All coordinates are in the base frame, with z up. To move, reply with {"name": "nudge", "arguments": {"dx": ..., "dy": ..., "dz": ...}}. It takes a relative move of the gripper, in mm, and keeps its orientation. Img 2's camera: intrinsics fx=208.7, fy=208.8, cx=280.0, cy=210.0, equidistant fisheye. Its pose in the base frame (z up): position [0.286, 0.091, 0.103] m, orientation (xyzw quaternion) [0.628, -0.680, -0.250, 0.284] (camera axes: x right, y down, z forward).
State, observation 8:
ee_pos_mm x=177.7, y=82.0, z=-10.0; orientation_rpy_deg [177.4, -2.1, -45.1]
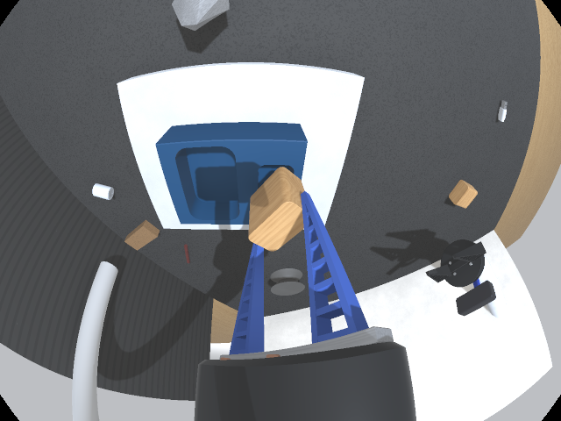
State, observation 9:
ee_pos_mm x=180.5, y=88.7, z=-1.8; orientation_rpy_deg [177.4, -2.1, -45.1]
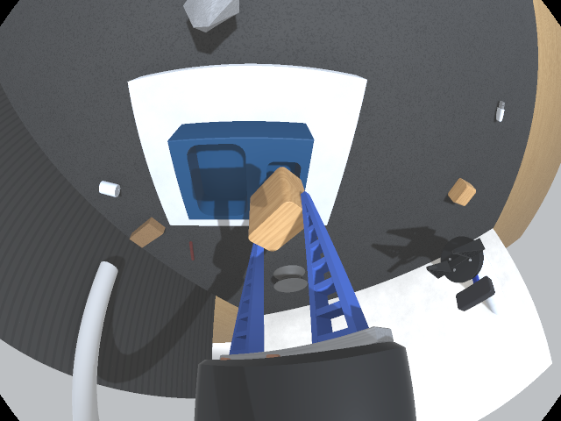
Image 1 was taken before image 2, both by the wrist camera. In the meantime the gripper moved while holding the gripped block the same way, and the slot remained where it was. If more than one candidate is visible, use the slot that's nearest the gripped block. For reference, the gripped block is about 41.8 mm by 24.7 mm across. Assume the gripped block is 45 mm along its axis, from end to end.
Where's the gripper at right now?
x=180.5, y=88.7, z=-1.8
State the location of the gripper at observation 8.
x=177.7, y=82.0, z=-10.0
